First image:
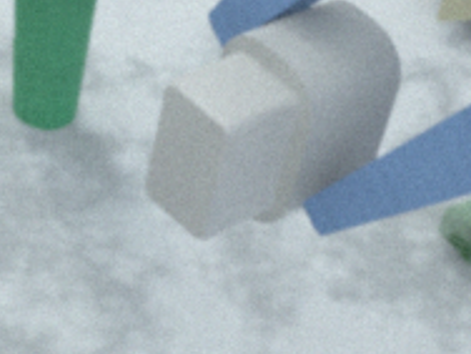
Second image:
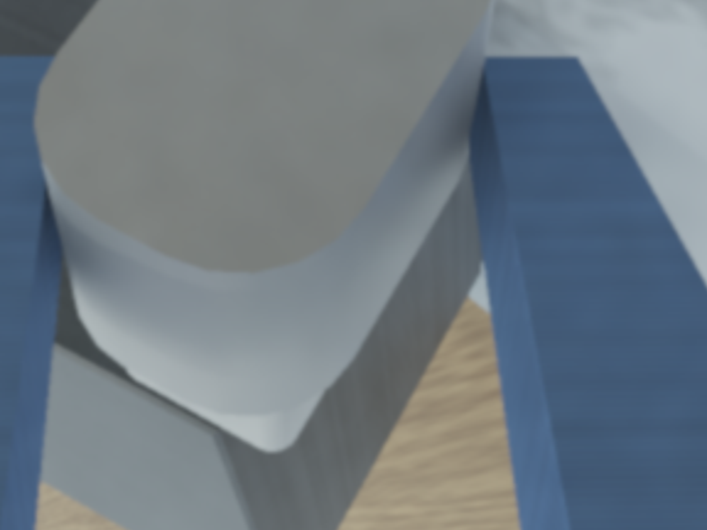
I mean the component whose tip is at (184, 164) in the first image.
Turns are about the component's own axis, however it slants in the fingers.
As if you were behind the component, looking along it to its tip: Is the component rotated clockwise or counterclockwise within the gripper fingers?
clockwise
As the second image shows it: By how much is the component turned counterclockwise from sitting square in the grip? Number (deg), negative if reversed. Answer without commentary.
-31
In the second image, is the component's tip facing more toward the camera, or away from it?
away
